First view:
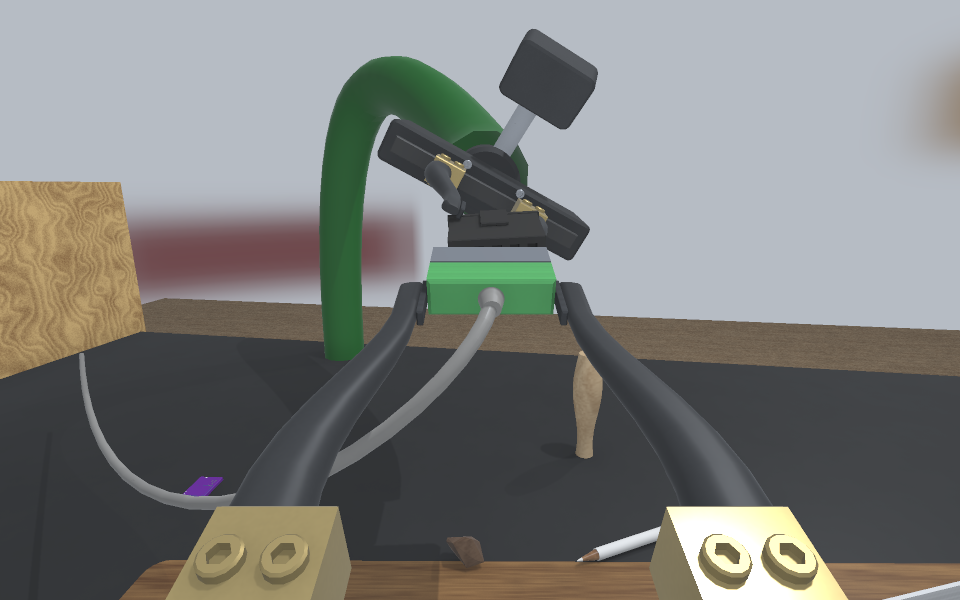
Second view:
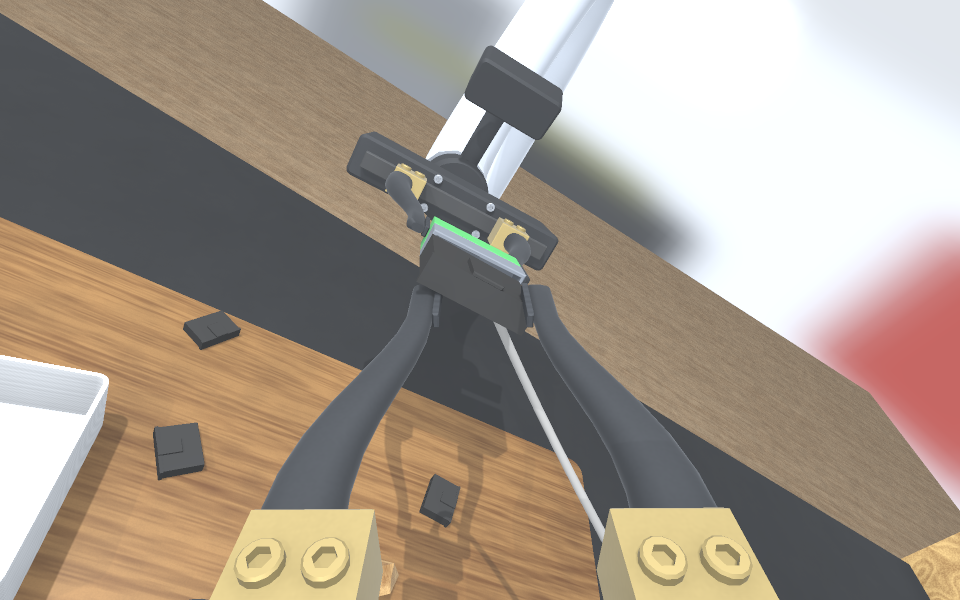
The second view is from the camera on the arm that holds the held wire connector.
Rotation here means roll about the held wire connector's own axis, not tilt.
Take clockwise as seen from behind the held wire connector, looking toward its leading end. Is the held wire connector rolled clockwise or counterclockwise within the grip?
Clockwise
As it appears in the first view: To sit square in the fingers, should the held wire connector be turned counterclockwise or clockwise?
Clockwise
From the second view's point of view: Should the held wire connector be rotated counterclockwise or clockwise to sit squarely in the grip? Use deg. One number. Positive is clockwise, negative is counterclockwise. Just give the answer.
-31
